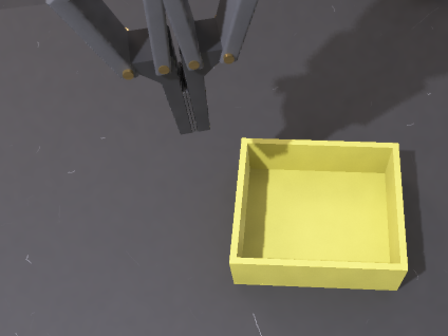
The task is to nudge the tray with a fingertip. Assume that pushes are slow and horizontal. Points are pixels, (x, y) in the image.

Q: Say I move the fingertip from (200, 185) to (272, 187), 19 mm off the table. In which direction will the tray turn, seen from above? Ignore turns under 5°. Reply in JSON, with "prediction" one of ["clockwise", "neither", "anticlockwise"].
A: {"prediction": "clockwise"}
